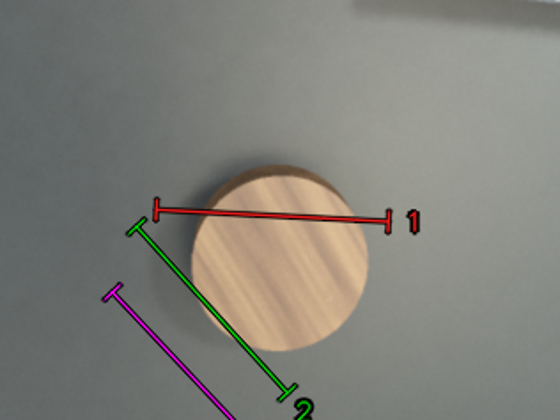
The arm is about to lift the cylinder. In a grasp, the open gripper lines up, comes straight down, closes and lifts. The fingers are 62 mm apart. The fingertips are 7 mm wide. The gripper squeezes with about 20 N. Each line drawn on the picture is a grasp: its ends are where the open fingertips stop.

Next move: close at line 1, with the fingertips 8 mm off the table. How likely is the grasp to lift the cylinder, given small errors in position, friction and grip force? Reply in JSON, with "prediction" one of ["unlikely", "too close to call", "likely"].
{"prediction": "likely"}
